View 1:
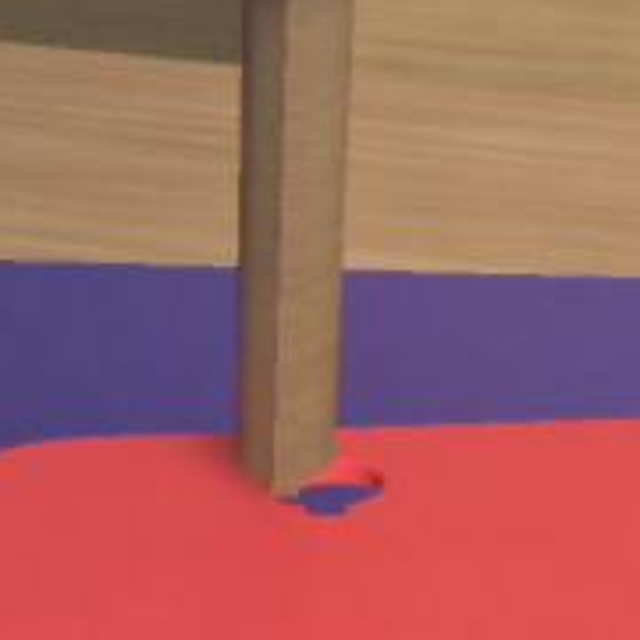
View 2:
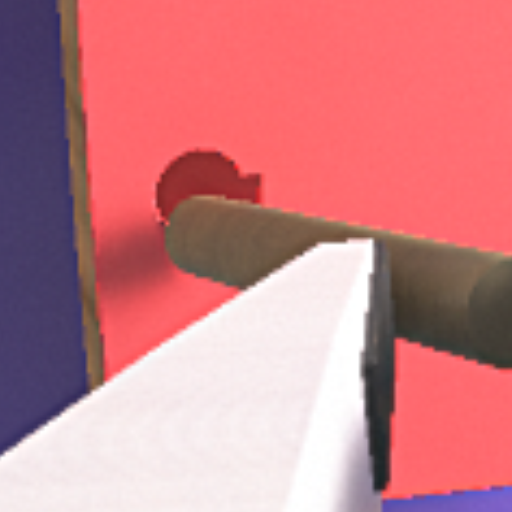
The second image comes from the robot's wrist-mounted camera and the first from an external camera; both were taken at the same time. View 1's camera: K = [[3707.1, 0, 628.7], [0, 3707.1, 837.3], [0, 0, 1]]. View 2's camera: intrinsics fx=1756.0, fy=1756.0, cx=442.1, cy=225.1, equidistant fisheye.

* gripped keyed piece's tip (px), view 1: (283, 450)
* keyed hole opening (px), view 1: (326, 483)
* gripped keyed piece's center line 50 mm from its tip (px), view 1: (296, 64)
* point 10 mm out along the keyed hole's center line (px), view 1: (320, 396)
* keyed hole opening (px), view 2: (201, 196)
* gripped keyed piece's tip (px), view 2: (202, 235)
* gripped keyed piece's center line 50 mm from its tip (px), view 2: (388, 282)
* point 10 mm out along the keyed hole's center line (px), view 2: (207, 213)
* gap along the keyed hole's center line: 4 mm
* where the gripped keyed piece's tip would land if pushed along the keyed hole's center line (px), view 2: (200, 228)
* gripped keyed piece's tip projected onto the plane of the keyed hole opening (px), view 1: (286, 483)
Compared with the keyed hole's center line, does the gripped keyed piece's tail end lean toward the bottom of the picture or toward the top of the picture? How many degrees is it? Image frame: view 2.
up, 7°
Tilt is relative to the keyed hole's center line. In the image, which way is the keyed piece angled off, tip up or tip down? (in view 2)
Tip down
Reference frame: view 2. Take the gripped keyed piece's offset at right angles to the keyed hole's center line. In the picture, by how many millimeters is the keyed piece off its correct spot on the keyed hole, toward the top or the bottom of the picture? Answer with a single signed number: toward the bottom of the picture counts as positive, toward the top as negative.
+4 mm
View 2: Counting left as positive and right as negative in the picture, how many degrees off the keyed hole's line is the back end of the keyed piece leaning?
-18°
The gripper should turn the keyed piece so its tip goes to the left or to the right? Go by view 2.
So the tip goes to the right.
